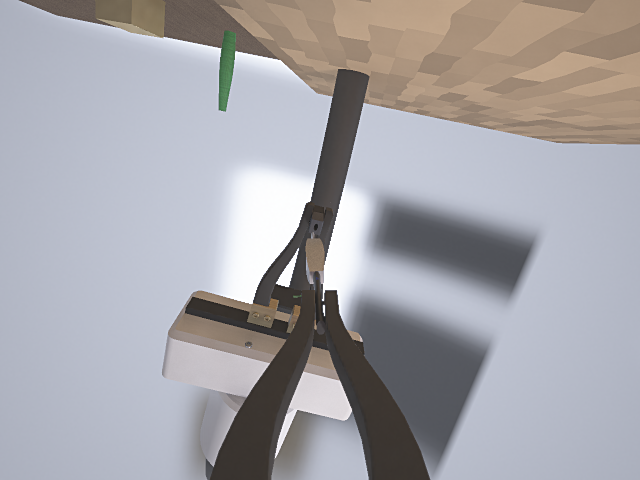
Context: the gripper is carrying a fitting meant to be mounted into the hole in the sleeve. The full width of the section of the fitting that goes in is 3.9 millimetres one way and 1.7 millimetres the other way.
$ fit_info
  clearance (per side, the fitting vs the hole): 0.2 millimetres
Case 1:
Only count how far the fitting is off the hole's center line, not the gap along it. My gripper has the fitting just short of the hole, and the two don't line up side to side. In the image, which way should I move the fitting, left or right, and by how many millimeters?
Right, 1 mm
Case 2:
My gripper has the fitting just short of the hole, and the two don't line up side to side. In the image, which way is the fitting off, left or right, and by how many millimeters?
Left, 1 mm
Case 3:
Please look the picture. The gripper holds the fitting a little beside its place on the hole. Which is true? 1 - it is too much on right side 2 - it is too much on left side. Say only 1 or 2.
2
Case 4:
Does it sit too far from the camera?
Yes.
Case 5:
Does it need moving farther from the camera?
No.
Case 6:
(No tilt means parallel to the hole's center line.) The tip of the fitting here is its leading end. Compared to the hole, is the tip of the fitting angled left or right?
Left.
